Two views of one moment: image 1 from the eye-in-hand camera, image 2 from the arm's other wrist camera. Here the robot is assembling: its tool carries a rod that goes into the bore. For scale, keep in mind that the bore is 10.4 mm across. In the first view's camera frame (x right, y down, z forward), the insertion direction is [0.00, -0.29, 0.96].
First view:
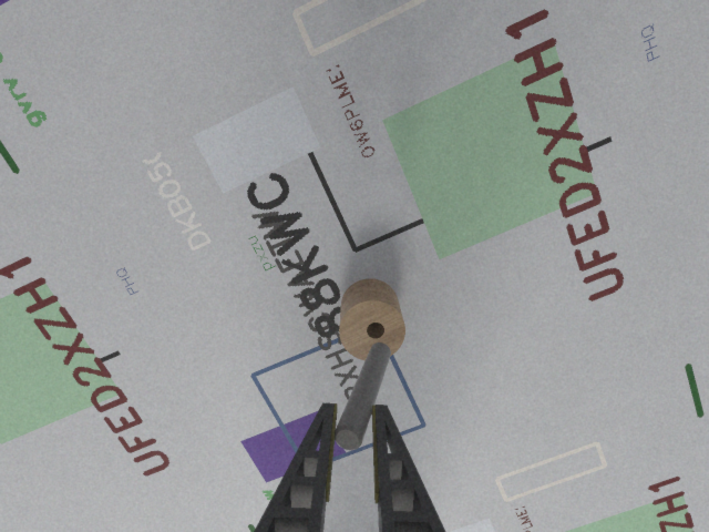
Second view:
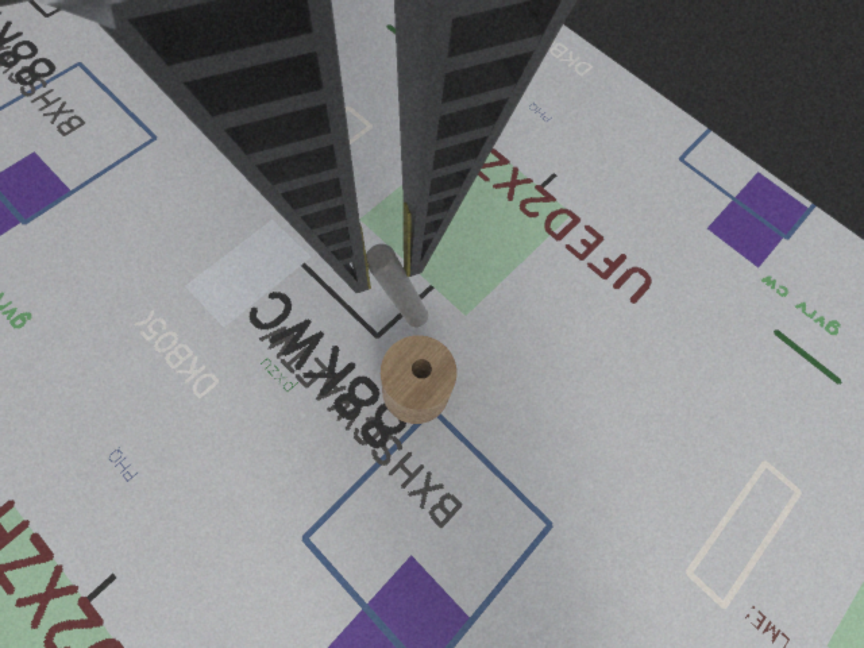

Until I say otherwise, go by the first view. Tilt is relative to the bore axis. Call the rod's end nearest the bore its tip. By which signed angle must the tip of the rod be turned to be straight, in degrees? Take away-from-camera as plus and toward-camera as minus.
-2°
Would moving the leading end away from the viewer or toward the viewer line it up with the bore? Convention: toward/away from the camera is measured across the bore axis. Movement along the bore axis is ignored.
Away
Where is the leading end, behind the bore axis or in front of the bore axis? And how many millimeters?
10.8 mm in front
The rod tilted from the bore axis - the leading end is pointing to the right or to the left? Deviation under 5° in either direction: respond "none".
Right
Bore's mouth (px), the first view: [375, 330]
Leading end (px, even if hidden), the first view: [380, 351]
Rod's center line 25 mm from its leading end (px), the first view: [370, 378]
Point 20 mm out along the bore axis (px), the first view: [377, 346]
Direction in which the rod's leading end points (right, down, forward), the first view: [0.23, -0.27, 0.93]
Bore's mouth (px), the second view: [421, 368]
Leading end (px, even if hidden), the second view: [417, 316]
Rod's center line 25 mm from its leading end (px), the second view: [405, 298]
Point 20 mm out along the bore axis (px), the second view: [423, 357]
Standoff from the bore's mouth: 45.8 mm
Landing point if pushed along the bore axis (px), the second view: [414, 349]
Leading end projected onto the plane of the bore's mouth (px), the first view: [375, 313]
